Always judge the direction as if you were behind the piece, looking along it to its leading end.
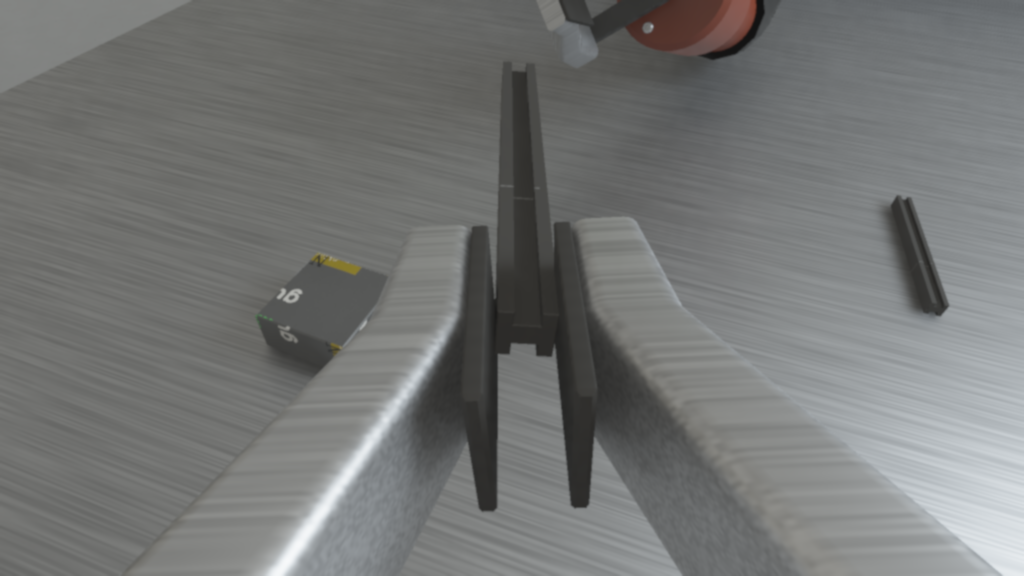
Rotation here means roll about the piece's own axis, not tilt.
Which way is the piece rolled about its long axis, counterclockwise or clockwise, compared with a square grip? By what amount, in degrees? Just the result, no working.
Clockwise, 7°
